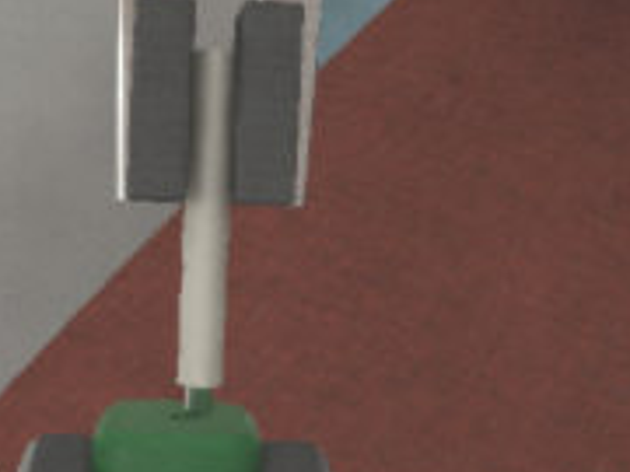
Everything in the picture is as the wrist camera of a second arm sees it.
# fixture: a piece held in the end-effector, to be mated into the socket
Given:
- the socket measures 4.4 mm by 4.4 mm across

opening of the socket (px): [184, 416]
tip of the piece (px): [198, 413]
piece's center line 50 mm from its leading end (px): [213, 72]
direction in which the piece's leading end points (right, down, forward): [-0.05, 0.99, 0.16]
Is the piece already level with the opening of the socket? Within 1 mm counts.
yes
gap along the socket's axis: 0 mm
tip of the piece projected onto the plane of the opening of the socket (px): [198, 414]
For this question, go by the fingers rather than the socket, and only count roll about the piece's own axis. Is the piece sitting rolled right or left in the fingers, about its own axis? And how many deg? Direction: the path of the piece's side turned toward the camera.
Unclear from this view: somewhere between 12° left and 50° right. I'd look again from closer, or from another side.
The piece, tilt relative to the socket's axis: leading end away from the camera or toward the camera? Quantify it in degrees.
0°
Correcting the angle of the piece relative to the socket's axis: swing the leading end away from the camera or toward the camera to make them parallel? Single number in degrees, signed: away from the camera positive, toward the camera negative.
0
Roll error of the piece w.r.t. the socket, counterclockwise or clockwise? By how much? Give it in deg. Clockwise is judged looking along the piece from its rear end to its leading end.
Hard to tell from this view: probably between 53° clockwise and 10° counterclockwise. A closer look or another angle would help.
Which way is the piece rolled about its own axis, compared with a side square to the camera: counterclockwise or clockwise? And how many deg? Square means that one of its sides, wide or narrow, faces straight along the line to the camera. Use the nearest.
Hard to tell from this view: probably between 10° clockwise and 53° counterclockwise. I'd look again from closer, or from another side.
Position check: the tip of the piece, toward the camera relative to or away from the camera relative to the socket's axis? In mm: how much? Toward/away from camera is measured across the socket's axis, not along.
Unclear from this view: probably between 3 mm toward and 9 mm away. I'd look again from closer, or from another side.
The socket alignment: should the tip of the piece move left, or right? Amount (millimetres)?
left, 2 mm
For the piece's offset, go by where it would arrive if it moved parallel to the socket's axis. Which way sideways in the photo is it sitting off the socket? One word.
right
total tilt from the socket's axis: 0°
